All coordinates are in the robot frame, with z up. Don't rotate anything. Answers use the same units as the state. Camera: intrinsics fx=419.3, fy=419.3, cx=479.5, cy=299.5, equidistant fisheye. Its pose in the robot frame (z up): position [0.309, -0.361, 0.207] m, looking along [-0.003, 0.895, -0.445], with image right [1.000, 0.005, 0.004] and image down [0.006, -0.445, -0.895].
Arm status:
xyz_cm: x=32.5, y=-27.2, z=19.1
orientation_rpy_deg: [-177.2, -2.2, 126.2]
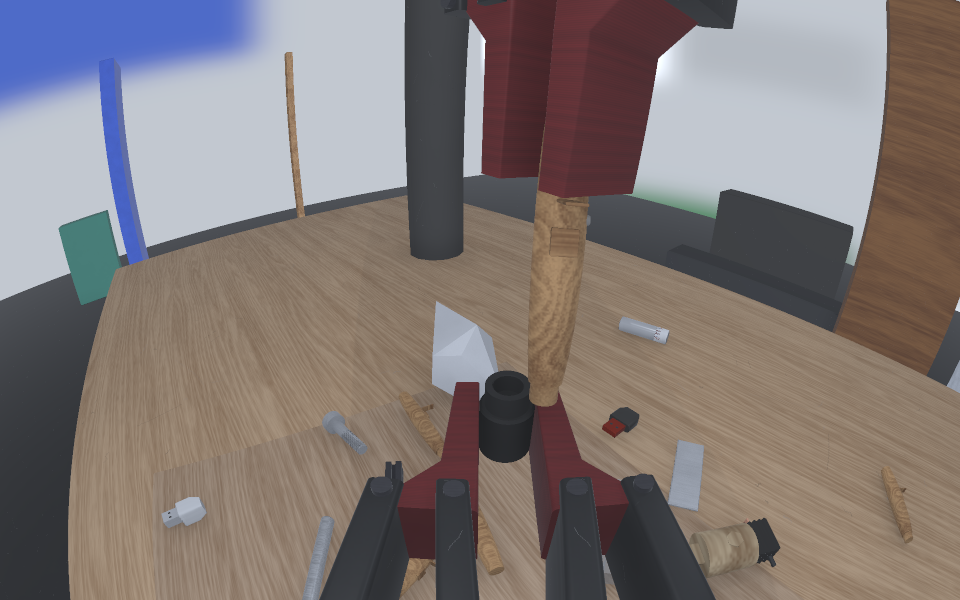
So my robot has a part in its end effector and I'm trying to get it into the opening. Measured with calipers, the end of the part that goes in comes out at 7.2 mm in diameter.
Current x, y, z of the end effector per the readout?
x=32.5, y=-27.2, z=19.1
